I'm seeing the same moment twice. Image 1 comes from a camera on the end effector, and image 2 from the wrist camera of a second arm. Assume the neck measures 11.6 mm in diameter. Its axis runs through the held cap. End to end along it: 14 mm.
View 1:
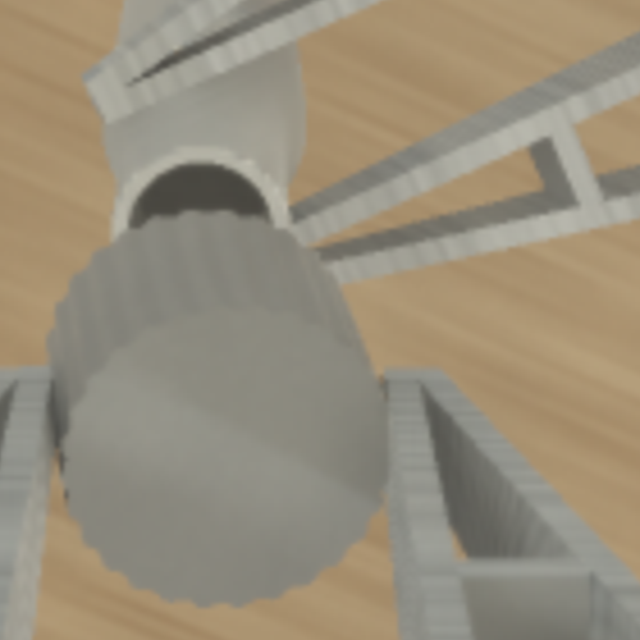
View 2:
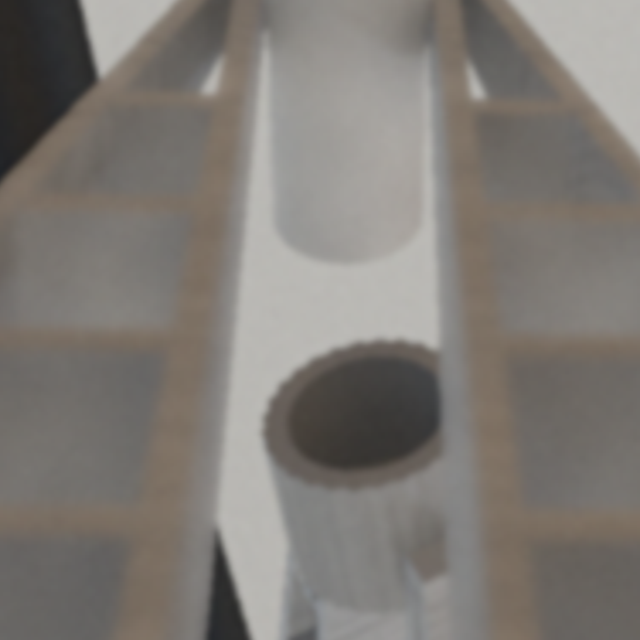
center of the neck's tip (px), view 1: [200, 233]
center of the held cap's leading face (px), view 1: [201, 353]
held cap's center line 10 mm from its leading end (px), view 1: [220, 428]
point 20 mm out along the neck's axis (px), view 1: [197, 318]
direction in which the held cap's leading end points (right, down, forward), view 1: [-0.17, -0.36, 0.92]
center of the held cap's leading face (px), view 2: [367, 411]
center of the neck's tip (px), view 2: [347, 215]
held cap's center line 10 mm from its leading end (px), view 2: [386, 499]
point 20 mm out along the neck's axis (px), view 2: [348, 402]
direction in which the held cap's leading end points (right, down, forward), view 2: [-0.13, -0.87, -0.47]
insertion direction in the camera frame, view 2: [0.04, -0.85, -0.52]
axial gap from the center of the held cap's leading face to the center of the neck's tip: 21.5 mm
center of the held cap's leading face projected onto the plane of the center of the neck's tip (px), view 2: [368, 211]
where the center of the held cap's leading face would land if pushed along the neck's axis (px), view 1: [203, 258]

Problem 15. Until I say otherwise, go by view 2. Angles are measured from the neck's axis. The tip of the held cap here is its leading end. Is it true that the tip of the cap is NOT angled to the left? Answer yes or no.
no

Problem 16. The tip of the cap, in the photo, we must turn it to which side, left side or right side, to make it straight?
right

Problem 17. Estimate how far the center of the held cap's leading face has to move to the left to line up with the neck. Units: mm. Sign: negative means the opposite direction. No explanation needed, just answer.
1.6

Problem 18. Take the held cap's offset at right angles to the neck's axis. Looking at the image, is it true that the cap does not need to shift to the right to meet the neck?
Yes

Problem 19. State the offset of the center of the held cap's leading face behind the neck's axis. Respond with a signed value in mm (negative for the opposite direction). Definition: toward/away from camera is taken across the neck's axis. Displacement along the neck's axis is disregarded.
0.5

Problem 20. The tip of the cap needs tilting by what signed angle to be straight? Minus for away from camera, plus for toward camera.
+3°

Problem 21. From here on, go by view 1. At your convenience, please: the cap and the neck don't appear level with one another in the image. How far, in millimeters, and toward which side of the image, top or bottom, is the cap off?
Toward the bottom, 1.7 mm

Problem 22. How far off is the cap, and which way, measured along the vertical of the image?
1.7 mm toward the bottom
